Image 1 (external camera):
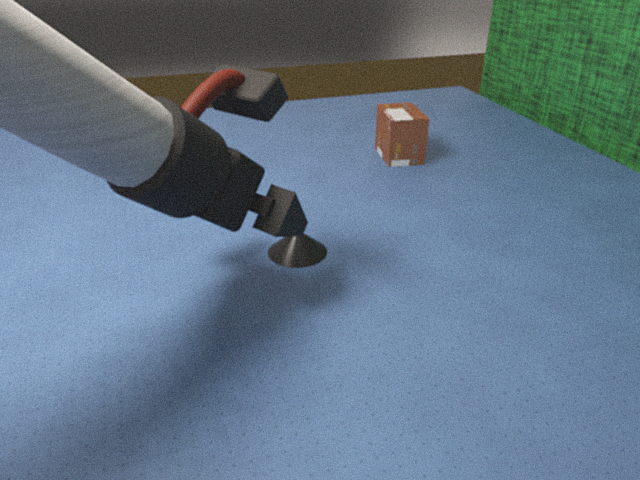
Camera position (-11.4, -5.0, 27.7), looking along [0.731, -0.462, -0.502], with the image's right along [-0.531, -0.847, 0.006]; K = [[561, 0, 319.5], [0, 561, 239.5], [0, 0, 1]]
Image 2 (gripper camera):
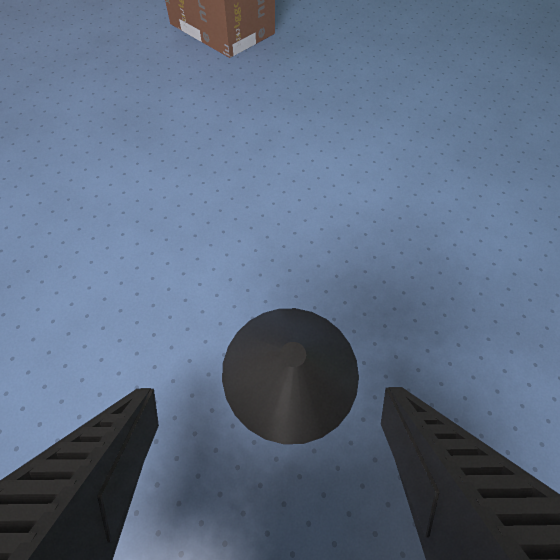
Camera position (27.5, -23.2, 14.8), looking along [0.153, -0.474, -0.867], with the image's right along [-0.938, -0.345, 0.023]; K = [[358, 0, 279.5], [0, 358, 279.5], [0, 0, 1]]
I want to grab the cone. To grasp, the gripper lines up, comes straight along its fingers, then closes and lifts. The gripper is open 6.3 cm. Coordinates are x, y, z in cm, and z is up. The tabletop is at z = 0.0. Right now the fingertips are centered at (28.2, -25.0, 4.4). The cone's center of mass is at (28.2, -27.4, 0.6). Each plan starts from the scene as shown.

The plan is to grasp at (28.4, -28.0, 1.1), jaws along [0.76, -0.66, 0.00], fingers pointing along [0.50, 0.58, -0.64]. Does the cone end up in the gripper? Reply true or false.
false

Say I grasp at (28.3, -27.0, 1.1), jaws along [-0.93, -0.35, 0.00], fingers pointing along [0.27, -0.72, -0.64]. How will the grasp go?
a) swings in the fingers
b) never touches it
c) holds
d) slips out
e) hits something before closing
d

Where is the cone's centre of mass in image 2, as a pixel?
(291, 365)

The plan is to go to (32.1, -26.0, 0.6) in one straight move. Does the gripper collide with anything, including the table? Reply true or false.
true

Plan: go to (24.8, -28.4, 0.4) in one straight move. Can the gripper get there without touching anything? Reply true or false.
false
